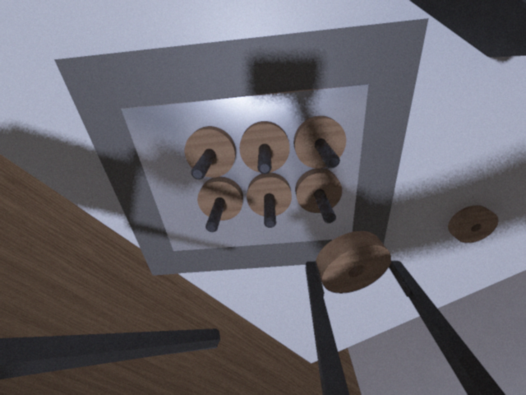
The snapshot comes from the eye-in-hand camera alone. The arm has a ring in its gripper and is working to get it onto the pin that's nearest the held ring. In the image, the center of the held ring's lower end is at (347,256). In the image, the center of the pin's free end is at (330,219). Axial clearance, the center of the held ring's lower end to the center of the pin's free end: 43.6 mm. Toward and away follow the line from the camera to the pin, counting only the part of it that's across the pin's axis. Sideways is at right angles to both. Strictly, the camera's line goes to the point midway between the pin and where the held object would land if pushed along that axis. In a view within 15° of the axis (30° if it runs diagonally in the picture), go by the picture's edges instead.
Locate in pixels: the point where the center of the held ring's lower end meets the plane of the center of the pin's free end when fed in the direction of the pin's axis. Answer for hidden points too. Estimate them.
(331,219)

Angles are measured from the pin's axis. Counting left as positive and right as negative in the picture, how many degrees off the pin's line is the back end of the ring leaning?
-7°

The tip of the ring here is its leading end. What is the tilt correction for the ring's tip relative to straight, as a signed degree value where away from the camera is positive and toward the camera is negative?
+10°

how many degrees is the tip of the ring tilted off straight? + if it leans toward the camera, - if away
+10°
